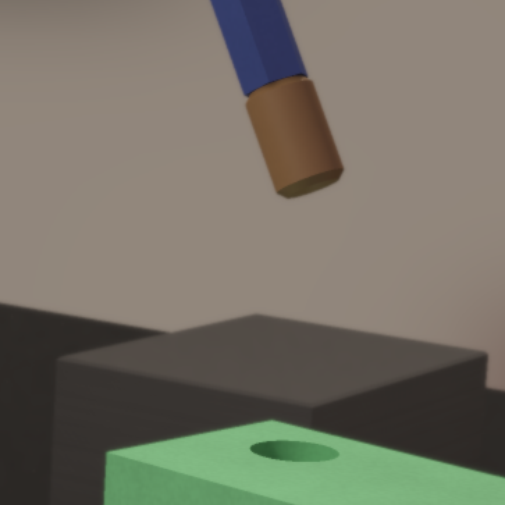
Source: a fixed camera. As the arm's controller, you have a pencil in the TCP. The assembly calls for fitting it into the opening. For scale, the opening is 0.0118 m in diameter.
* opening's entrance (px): (294, 451)
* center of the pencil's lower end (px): (313, 188)
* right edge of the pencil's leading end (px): (339, 179)
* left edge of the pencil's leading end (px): (286, 198)
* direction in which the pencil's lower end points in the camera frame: [0.33, 0.94, -0.08]
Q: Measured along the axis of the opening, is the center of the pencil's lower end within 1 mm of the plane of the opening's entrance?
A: no
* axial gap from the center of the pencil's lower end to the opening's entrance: 35.4 mm
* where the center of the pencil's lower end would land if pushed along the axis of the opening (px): (294, 462)
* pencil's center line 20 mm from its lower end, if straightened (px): (323, 28)
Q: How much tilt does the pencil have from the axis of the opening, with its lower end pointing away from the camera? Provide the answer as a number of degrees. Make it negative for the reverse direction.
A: -14.3
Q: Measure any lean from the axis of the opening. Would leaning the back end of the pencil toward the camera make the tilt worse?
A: No
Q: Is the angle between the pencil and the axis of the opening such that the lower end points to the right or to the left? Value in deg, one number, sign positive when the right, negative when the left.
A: +23.3
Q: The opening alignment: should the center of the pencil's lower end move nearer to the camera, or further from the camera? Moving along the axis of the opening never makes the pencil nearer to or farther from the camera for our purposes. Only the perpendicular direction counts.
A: further
